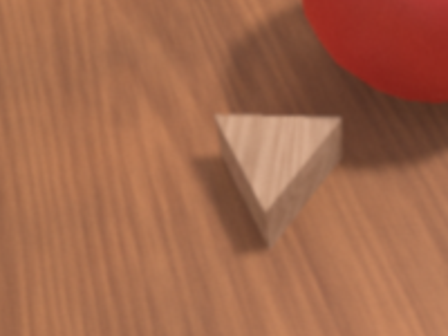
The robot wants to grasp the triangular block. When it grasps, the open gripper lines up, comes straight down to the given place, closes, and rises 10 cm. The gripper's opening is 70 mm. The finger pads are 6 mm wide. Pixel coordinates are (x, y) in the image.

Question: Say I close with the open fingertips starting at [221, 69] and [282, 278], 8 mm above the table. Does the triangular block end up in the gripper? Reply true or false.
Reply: true
